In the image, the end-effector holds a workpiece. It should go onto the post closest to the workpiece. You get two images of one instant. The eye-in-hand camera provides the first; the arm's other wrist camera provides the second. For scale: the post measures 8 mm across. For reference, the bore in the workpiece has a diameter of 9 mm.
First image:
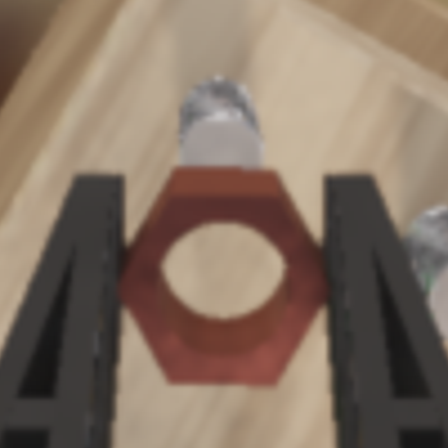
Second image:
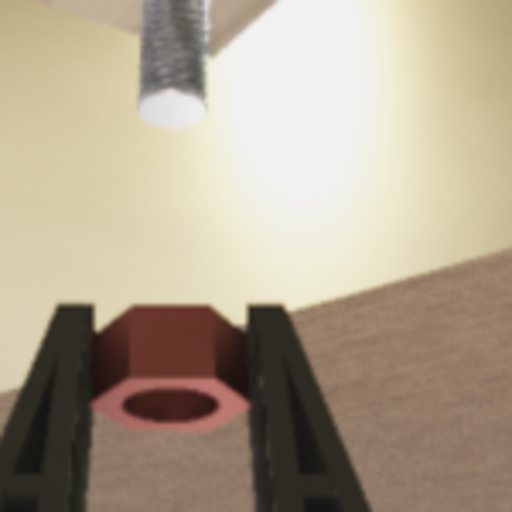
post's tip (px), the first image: (222, 159)
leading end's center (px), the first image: (223, 254)
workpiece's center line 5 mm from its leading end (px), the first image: (223, 280)
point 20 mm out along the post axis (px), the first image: (228, 225)
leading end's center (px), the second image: (170, 331)
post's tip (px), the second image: (172, 110)
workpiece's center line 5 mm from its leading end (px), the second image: (170, 385)
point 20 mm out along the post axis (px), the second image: (167, 291)
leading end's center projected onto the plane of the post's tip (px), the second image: (176, 106)
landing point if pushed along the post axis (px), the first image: (216, 169)
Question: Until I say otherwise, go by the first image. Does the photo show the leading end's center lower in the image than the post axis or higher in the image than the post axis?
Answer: lower
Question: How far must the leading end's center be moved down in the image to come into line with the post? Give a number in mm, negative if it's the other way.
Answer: -1
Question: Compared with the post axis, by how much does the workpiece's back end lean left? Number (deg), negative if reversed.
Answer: 1.5
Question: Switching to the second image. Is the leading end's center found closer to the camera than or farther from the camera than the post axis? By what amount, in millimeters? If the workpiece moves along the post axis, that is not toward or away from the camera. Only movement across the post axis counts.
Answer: 1 mm closer
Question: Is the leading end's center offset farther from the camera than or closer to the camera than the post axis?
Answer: closer
